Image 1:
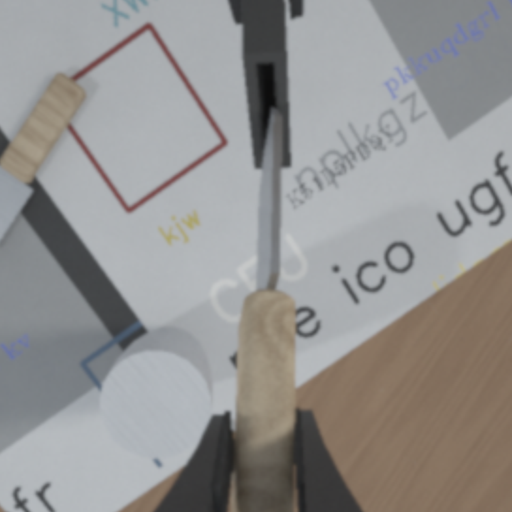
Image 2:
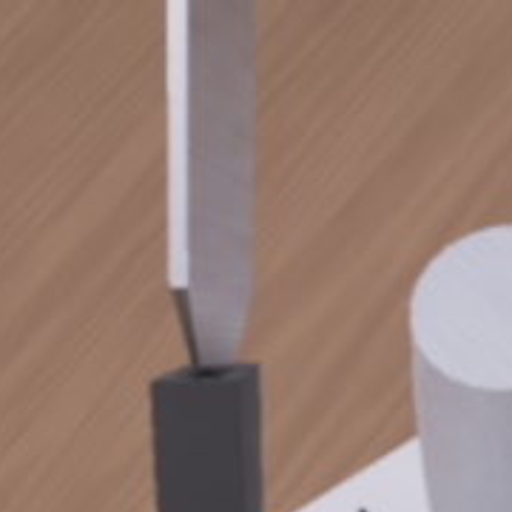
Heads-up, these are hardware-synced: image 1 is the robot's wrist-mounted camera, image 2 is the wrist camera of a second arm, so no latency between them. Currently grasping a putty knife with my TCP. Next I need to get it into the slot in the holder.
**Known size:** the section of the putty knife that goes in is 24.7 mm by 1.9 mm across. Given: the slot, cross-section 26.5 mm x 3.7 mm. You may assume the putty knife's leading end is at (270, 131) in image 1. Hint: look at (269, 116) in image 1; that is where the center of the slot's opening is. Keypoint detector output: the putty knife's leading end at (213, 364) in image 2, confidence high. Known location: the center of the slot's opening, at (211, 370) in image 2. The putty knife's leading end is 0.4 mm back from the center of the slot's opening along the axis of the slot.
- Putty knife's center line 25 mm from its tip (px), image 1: (268, 220)
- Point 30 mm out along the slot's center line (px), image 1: (271, 222)
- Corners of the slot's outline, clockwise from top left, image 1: (256, 65), (274, 64), (280, 160), (264, 160)
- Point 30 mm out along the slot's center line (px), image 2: (200, 72)
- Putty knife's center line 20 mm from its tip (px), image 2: (214, 177)
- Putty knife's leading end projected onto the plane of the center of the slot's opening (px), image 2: (214, 368)
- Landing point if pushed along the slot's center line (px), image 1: (270, 129)
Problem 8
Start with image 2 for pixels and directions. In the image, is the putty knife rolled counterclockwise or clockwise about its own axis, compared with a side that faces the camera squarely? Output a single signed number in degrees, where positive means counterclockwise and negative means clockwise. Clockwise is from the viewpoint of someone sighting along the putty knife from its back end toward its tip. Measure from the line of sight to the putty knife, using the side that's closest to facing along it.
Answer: -18
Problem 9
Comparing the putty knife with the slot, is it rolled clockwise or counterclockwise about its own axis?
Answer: Clockwise
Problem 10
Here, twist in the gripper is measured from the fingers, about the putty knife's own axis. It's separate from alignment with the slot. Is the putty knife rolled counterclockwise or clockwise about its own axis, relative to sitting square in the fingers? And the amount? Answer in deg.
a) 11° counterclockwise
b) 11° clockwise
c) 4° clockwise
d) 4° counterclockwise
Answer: b
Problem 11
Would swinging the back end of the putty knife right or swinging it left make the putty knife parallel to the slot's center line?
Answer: Left
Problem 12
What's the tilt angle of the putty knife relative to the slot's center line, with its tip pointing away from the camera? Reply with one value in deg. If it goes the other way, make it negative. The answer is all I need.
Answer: -2
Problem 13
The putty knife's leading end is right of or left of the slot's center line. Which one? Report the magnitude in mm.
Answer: 0.4 mm right
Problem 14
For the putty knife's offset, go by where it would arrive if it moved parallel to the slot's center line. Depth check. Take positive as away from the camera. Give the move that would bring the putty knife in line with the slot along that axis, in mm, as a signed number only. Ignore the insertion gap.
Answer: -3.9
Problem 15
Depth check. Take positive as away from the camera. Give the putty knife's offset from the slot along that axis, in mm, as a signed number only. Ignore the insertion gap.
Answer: +3.9
